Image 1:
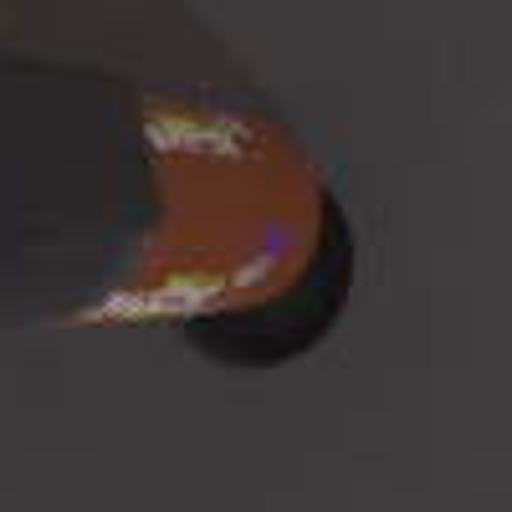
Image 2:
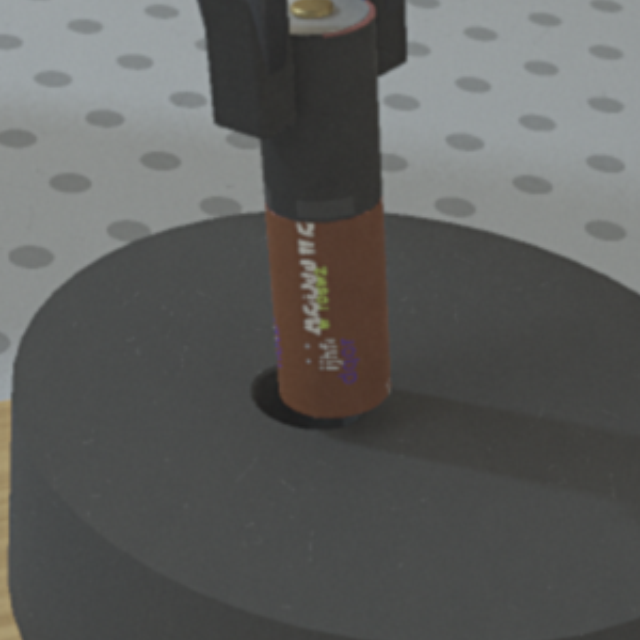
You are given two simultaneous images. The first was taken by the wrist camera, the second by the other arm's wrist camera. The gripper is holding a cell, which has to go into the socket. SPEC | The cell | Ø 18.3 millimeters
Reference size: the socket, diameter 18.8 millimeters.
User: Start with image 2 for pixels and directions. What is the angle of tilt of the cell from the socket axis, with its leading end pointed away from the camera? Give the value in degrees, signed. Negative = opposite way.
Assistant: -1
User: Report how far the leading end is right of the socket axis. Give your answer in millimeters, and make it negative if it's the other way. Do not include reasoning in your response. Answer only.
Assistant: 4.0
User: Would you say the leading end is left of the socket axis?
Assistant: no
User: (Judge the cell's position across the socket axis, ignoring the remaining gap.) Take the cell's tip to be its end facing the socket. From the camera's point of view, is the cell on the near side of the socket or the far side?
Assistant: The near side.
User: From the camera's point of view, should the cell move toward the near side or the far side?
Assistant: Toward the far side.
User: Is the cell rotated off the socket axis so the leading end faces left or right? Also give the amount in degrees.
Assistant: 10° right
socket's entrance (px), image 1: x=255, y=265
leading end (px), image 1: x=224, y=211
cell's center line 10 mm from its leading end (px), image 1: x=178, y=209
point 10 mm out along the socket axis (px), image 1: x=199, y=253
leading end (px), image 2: x=335, y=388
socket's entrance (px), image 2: x=309, y=395
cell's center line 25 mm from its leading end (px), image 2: x=327, y=254
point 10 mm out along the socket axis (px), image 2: x=316, y=345
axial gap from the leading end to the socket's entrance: 3.7 mm
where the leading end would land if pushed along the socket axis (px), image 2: x=332, y=407
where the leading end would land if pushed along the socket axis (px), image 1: x=244, y=216
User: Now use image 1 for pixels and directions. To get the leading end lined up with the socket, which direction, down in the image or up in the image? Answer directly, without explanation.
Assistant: down
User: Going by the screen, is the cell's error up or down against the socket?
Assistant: The error is up on the screen.
